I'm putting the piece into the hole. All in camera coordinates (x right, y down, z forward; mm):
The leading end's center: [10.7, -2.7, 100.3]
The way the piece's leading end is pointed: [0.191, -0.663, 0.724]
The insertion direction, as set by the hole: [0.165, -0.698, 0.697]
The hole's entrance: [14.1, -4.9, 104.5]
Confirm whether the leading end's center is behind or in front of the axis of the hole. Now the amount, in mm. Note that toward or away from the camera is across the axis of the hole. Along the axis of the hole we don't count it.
1.5 mm in front

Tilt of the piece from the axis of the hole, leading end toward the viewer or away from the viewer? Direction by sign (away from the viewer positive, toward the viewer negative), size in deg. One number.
3

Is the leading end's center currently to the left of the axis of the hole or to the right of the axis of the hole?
left

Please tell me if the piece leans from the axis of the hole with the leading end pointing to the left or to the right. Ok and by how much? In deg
1 degree right
